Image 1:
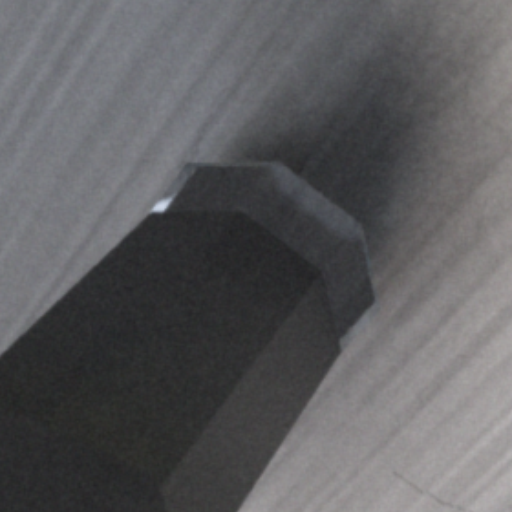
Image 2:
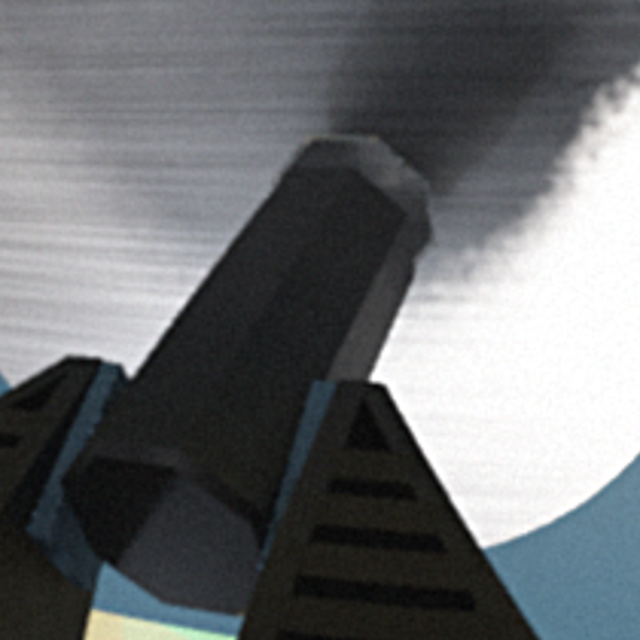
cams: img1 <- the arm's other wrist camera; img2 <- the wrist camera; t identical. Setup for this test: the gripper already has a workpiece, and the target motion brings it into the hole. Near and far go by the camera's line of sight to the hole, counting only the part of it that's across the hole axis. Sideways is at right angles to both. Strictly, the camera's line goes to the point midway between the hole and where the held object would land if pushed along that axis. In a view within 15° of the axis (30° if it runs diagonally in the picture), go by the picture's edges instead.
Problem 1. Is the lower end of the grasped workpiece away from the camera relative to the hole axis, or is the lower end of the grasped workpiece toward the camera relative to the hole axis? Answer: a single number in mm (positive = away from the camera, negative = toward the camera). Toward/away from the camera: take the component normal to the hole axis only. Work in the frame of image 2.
0

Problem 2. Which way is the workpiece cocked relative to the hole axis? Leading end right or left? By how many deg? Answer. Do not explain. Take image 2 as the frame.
0°
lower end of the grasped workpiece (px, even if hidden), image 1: (230, 304)
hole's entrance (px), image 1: (261, 267)
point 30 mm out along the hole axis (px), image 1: (62, 506)
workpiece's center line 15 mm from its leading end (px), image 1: (135, 419)
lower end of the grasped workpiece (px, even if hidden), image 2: (337, 237)
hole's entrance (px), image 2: (352, 212)
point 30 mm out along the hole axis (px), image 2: (263, 363)
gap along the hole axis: 6 mm
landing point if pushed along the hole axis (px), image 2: (352, 213)
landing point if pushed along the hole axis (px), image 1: (261, 267)

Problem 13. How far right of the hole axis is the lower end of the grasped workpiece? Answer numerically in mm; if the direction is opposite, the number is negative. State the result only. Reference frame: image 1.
0
